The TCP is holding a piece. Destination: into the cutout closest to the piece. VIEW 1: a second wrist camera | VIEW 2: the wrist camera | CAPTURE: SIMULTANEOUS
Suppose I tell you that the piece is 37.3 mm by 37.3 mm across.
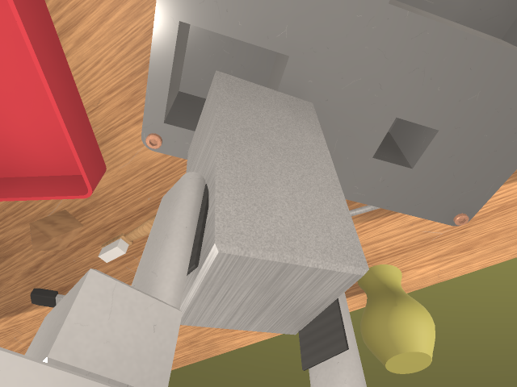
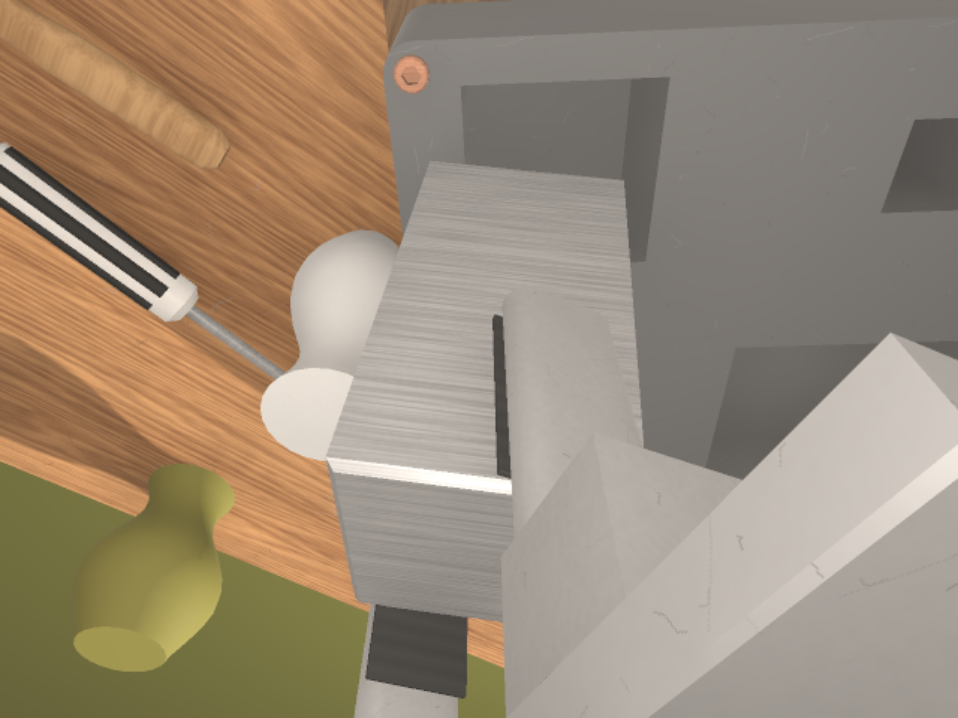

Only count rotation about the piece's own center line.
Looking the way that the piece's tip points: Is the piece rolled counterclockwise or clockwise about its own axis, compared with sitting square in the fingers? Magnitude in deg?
19.7° counterclockwise
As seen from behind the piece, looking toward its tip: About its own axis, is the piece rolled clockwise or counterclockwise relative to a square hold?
counterclockwise
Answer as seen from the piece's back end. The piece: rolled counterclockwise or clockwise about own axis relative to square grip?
counterclockwise
